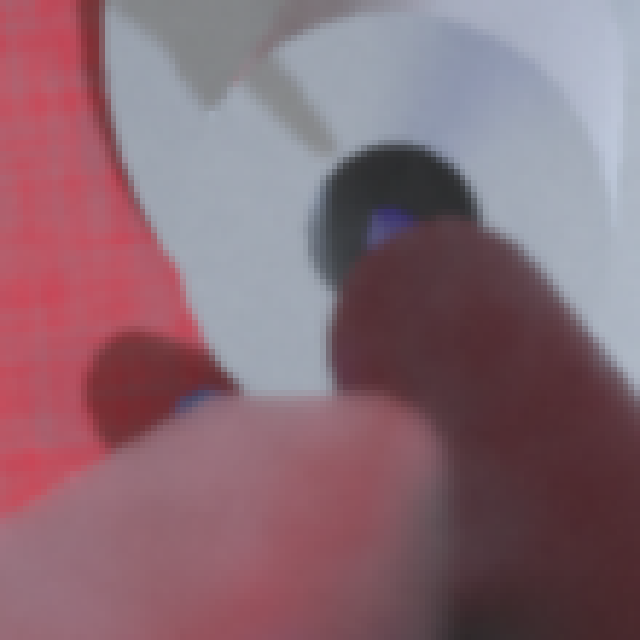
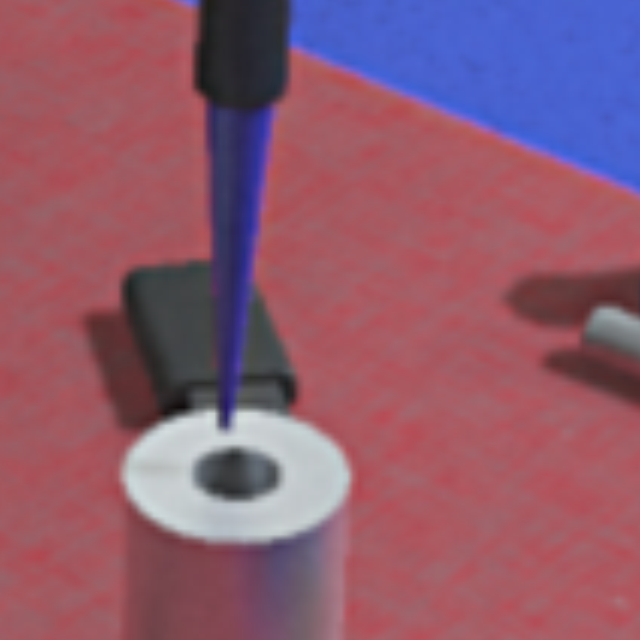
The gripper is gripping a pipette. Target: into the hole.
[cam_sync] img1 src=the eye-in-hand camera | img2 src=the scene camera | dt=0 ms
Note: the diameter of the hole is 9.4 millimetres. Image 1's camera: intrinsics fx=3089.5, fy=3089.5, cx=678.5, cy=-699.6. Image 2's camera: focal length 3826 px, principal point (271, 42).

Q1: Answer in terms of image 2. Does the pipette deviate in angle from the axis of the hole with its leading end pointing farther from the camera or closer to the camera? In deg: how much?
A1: 12° closer

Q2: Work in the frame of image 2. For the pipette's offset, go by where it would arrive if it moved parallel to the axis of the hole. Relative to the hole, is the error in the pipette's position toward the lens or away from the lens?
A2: Away from the lens

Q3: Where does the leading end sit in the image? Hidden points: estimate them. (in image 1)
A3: (385, 222)

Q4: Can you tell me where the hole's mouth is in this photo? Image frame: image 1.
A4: (394, 231)

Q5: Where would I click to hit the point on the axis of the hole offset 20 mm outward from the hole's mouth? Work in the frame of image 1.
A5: (355, 348)

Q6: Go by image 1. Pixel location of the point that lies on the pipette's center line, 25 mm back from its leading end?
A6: (422, 297)

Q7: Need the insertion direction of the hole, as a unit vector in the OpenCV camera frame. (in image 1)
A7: [0.00, 0.03, 1.00]

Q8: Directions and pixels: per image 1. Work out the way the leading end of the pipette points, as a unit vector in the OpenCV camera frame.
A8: [-0.16, 0.16, 0.97]

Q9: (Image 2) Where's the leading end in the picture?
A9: (225, 428)

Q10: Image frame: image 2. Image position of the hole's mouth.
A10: (236, 474)

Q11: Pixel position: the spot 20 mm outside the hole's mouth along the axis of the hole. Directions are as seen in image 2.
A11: (241, 310)

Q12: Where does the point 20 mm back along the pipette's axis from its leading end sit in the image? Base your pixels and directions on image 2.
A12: (233, 244)

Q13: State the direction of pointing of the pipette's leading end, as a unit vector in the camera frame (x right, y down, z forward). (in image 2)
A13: [-0.04, 0.95, 0.30]

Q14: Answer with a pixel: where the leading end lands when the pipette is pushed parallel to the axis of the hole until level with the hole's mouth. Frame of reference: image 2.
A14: (224, 466)

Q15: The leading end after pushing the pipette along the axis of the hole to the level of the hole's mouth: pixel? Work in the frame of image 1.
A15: (394, 197)

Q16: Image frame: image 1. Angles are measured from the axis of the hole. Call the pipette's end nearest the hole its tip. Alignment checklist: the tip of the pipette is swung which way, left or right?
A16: left

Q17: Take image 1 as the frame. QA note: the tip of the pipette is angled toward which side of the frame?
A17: Left
